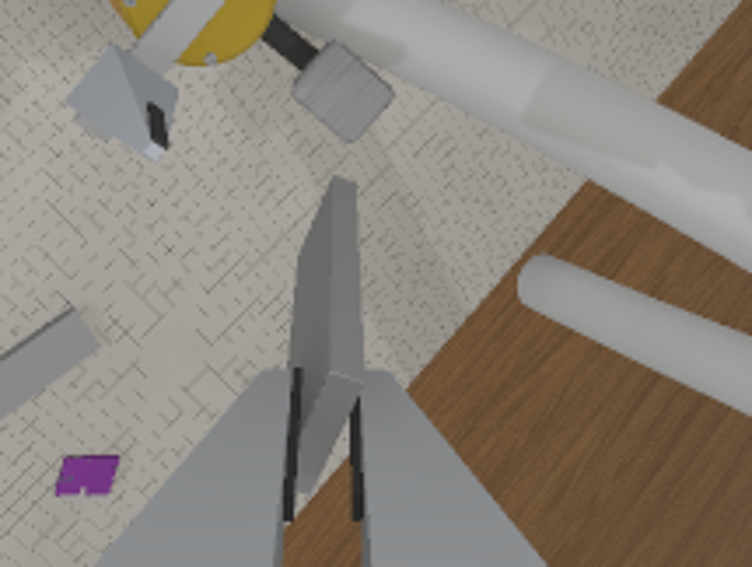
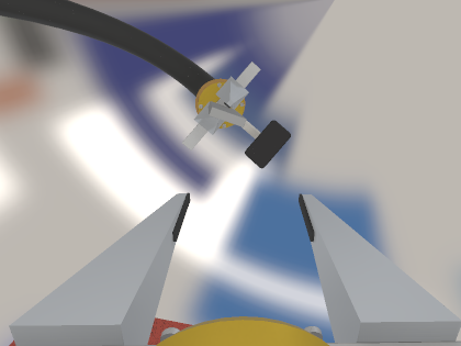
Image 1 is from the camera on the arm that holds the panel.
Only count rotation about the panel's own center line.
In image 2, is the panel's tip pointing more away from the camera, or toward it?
toward

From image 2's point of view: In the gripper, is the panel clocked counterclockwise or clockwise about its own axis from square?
counterclockwise
